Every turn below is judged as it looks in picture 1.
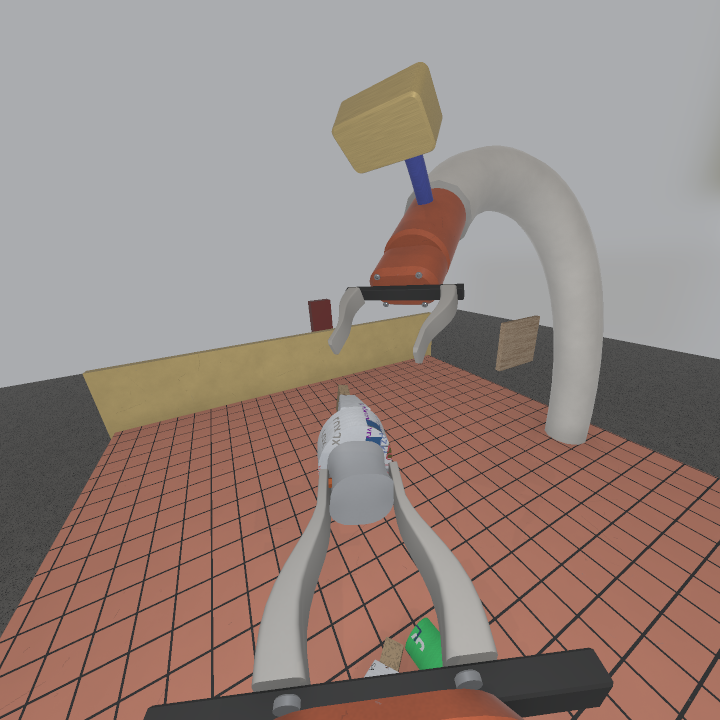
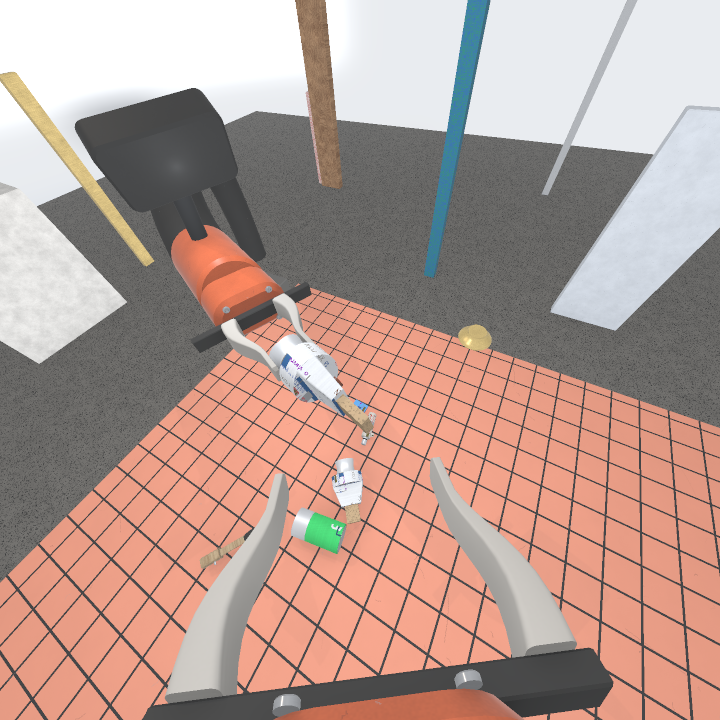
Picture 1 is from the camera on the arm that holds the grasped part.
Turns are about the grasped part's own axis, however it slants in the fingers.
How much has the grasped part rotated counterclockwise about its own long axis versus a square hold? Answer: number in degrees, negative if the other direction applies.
-11

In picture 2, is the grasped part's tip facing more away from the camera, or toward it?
toward
